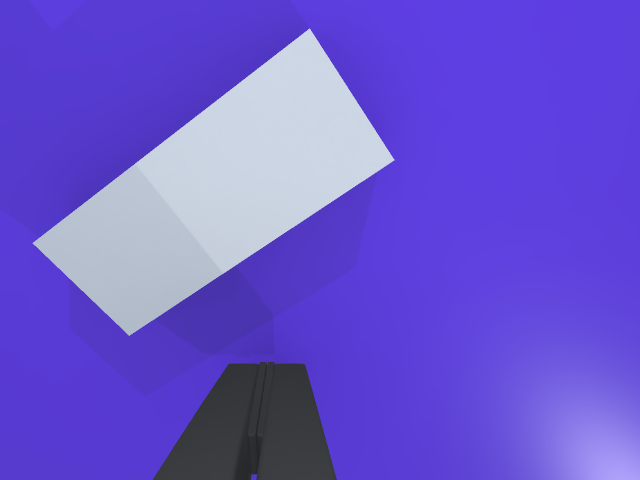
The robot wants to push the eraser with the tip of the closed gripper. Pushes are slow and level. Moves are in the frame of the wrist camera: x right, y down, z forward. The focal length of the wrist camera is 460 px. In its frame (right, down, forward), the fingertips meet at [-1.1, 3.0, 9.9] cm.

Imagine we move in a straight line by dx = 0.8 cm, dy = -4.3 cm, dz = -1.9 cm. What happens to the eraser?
It slides, and turns counterclockwise by about 25° (seen from above).

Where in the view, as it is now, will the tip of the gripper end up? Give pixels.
[303, 162]

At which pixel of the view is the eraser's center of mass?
[214, 191]

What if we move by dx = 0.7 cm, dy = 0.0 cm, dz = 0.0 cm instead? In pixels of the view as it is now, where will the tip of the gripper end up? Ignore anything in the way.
[301, 379]

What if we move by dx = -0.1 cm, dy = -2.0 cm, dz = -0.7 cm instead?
[261, 291]
